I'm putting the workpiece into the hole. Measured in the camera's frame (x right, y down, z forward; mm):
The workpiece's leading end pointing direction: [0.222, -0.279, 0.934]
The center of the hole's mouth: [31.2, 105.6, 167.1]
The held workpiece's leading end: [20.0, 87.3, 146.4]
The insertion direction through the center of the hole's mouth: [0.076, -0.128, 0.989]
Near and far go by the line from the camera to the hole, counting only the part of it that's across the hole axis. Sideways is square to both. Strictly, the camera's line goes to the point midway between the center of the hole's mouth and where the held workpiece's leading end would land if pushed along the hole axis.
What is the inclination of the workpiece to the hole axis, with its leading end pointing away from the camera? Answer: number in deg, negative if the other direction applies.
-8.0

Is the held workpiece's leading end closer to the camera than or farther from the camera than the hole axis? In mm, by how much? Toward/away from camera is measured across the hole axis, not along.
Closer, 21.8 mm

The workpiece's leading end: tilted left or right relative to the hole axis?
Right

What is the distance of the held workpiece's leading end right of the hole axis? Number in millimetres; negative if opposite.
-7.1
